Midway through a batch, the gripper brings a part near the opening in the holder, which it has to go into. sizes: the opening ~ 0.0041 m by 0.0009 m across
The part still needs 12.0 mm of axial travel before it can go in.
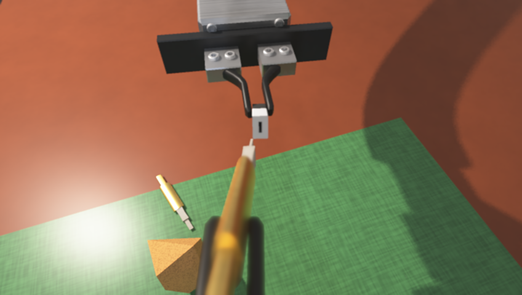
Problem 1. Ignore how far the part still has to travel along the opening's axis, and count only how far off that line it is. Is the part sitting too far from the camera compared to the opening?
Yes
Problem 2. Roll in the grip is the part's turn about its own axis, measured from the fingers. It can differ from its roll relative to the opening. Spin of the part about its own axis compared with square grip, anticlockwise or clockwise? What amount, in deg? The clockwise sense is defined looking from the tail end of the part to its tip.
Anticlockwise, 4°
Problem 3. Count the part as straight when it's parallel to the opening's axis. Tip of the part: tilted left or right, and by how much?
Right by 4°
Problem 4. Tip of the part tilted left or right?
Right
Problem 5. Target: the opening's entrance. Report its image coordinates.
[260, 127]
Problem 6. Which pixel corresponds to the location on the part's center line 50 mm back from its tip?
[234, 227]
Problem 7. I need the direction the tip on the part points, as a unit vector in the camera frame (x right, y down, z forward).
[0.04, -0.34, 0.94]
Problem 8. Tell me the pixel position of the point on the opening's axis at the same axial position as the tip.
[261, 136]
